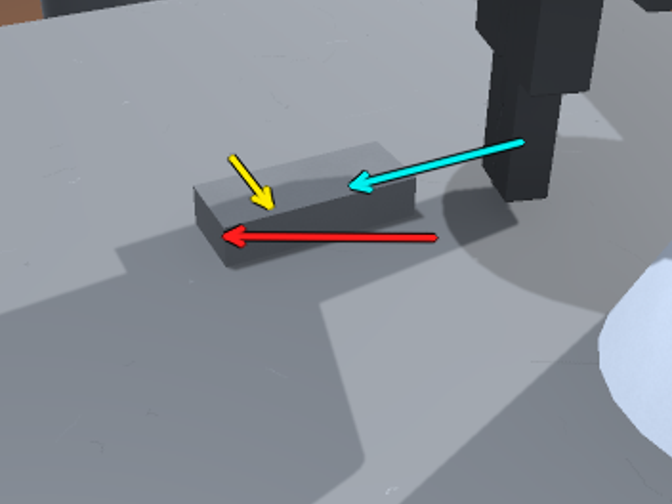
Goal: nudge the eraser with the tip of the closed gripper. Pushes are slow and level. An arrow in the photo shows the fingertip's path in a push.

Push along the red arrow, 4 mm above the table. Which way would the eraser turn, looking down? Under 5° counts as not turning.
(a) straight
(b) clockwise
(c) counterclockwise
b

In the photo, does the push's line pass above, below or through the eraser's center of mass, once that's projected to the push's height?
Below it

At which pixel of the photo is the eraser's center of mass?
(305, 200)

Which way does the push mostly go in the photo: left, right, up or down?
left
